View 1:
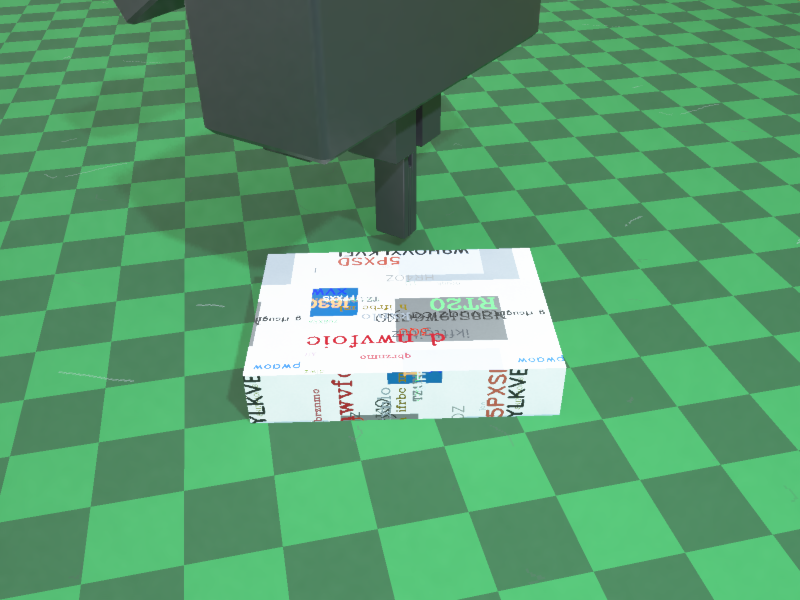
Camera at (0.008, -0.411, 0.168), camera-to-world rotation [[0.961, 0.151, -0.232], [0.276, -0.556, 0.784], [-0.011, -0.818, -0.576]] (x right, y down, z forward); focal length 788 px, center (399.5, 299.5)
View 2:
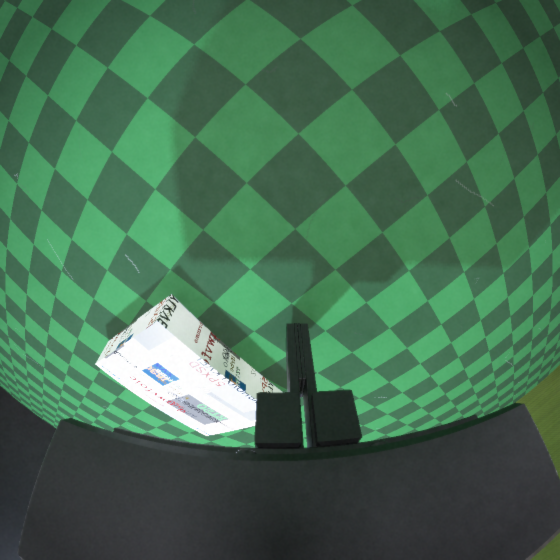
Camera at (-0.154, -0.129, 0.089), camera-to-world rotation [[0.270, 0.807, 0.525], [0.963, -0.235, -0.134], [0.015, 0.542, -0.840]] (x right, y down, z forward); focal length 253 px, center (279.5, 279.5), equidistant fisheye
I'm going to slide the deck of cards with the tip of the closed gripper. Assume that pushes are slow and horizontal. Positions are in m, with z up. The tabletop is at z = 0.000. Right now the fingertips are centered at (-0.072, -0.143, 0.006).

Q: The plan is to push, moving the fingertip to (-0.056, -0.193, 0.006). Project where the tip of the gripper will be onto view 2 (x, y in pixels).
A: (214, 370)

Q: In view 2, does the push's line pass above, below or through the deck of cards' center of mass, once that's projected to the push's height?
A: Through it

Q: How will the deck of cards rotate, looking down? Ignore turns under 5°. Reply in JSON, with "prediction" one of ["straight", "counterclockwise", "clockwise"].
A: {"prediction": "straight"}

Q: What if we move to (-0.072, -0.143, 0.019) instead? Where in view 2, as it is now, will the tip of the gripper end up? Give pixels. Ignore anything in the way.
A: (298, 354)
